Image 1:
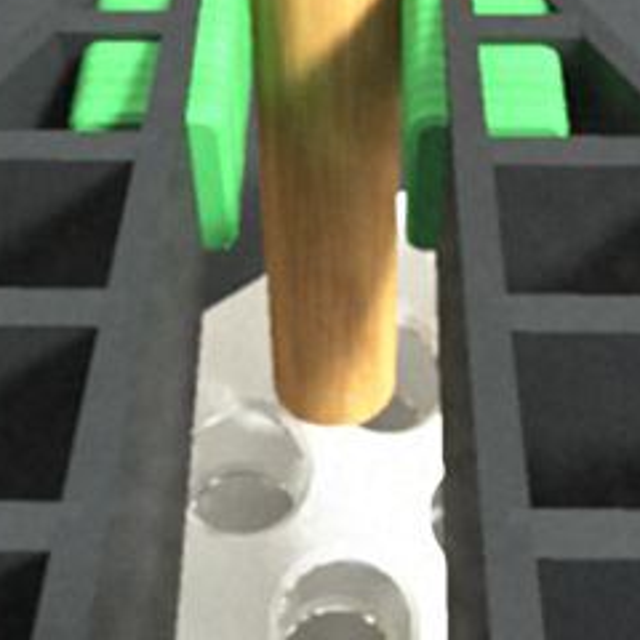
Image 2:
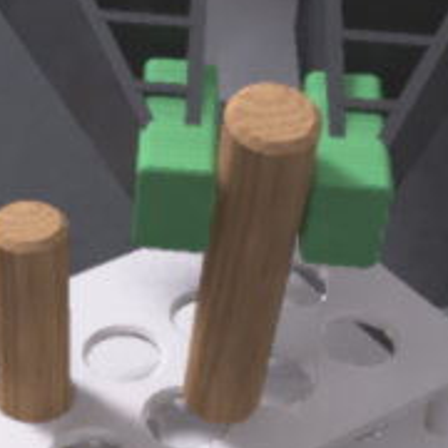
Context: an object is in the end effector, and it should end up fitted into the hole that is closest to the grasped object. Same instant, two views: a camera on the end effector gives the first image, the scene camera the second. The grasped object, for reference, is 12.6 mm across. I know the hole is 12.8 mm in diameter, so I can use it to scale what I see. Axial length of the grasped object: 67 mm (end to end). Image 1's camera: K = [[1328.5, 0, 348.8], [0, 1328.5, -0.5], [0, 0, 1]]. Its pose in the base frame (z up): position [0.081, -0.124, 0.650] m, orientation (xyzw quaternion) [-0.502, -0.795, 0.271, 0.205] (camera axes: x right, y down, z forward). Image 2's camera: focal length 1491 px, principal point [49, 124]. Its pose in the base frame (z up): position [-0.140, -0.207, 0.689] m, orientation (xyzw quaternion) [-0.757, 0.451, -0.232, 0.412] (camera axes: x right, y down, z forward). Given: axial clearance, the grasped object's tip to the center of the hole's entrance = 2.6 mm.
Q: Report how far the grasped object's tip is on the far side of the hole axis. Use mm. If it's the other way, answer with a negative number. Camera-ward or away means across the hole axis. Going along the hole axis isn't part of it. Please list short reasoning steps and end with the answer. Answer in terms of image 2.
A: Image 2: tip at [220, 394], hole at [185, 416]
Image 1: tip at [333, 383], hole at [384, 371]
Let g be the gap along the axis, d the offset away from image 2's camera, and s the offset to the right in image 2
s ≈ 5.4 mm
In image 2 it looks 3.8 mm out along the axis: 0.71 g + 0.7 d - 0.01 s = 3.8
In image 1 it looks -2.2 mm out along the axis: 0.41 g - 0.9 d - 0.13 s = -2.2
Solving: g = 2.6 mm, d = 2.9 mm
So: 2.9
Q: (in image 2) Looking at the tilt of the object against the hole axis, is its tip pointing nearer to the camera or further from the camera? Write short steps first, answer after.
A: Tip at [220, 394]
50 mm back along its center line: [258, 197]
If it were straight, that would be at [236, 138]
The difference has a component of 48.7 px nearer to the camera
At about 4.1 px/mm, that's 48.7 / 4.1 = 11.9 mm
Its rear end leans asin(11.9 / 50) = 14° that way, so its tip points further from the camera
So: further
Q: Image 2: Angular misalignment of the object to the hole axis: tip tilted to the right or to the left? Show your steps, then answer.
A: Tip at [220, 394]
50 mm back along its center line: [258, 197]
If it were straight, that would be at [236, 138]
The difference has a component of 24.2 px to the right
At about 7.2 px/mm, that's 24.2 / 7.2 = 3.4 mm
Its rear end leans asin(3.4 / 50) = 4° that way, so its tip points to the left
So: left
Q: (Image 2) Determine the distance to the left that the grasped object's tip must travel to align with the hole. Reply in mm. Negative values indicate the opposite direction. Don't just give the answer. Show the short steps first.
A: Tip at [220, 394], hole at [185, 416]
Gap along the axis ≈ 2.6 mm
Pushed straight in, it lands at [220, 406]
Its miss has a component of 33.8 px to the right
Scale that way ≈ 6.21 px/mm
Offset = 33.8 / 6.21 = 5.4 mm
So: 5.4
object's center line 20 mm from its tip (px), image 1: [331, 250]
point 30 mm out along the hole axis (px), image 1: [409, 230]
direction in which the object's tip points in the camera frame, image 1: [0.00, 0.80, 0.59]
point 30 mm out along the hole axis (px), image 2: [192, 272]
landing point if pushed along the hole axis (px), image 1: [332, 394]
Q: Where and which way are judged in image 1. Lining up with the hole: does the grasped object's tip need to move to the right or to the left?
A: right
